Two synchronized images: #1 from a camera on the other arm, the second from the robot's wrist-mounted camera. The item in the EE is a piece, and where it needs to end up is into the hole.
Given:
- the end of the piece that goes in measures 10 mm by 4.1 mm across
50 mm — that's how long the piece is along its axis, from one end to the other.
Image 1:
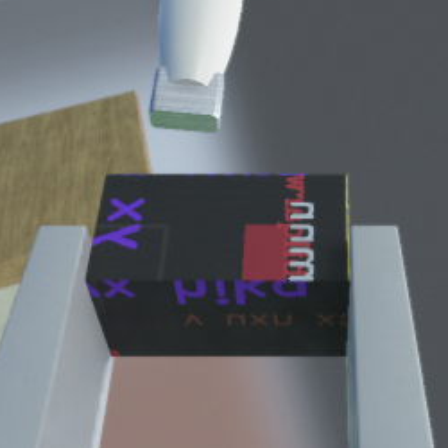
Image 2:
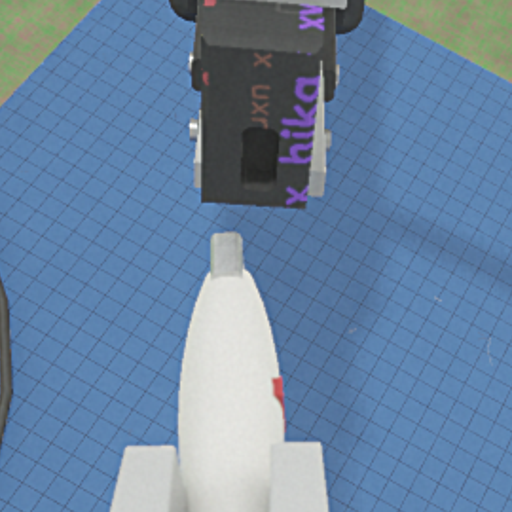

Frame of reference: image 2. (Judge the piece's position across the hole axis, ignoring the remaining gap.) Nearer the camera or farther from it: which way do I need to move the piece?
Nearer the camera.

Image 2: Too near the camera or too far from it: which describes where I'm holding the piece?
Too far from it.

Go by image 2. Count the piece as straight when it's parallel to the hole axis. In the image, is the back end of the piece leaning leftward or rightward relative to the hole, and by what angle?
Rightward, 3.2°

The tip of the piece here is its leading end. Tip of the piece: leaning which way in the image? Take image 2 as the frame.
Left

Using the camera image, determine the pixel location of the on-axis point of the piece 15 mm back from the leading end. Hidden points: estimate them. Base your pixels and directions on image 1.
(194, 46)

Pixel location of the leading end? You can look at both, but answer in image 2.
(228, 259)

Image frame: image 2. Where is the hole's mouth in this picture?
(259, 159)

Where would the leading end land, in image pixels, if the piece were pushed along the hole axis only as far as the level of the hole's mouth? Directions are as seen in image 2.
(234, 177)

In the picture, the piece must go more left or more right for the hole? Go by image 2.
More right

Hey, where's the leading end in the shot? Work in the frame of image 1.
(184, 121)

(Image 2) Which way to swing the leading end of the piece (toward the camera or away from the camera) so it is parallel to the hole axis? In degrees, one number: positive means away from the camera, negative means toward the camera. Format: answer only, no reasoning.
-1.2

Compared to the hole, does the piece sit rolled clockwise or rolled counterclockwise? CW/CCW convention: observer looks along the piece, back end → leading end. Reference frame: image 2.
counterclockwise

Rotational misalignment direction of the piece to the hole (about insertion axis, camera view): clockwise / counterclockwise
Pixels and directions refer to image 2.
counterclockwise

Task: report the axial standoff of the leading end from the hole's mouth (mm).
19 mm

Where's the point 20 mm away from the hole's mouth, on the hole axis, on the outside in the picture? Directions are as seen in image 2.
(255, 249)

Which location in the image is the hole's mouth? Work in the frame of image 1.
(194, 208)

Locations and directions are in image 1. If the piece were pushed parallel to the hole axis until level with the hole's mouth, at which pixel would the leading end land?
(170, 225)

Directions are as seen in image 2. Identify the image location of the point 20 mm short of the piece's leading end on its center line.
(230, 364)

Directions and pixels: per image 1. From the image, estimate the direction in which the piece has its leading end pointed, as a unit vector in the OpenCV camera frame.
[-0.02, 0.79, -0.61]

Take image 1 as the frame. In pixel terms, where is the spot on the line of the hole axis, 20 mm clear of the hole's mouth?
(206, 96)

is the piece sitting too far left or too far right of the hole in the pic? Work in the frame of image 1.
too far left
